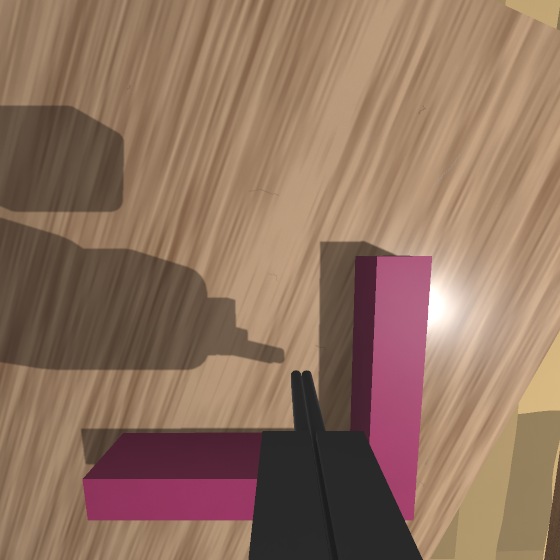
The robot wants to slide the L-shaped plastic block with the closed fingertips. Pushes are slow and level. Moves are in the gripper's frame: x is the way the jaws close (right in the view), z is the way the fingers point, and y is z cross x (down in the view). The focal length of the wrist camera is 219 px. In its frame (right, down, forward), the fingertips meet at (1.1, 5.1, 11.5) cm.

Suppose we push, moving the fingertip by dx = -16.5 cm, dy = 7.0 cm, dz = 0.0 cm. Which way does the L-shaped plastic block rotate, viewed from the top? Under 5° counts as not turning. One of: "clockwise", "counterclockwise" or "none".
none
